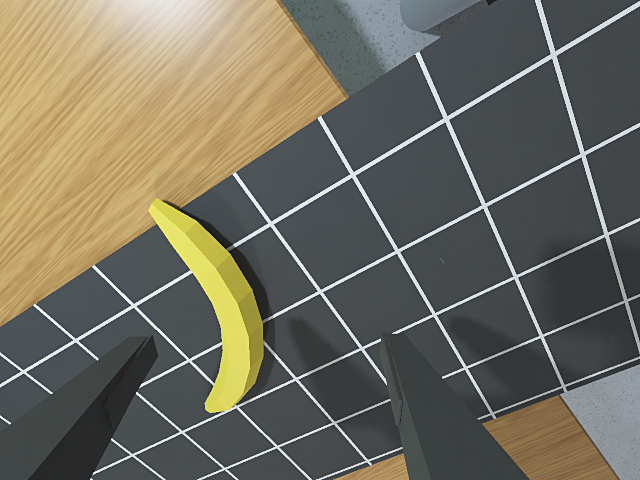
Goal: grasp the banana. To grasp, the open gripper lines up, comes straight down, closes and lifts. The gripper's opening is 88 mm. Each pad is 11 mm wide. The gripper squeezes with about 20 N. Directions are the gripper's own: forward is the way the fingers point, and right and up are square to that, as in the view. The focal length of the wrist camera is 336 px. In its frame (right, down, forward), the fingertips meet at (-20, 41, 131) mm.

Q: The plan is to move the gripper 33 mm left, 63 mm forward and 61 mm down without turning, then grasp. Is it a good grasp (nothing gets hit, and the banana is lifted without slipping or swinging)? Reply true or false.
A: false

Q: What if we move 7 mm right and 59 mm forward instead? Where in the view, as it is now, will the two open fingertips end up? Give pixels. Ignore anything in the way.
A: (216, 270) and (375, 268)

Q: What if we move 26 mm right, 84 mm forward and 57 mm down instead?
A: (266, 323) and (394, 322)

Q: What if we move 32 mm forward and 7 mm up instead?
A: (183, 285) and (370, 283)

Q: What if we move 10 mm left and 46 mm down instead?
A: (156, 426) and (352, 424)

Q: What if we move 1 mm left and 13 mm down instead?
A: (160, 369) and (376, 367)

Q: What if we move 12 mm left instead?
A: (125, 345) and (350, 343)

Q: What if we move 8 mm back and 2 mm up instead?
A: (145, 356) and (384, 353)
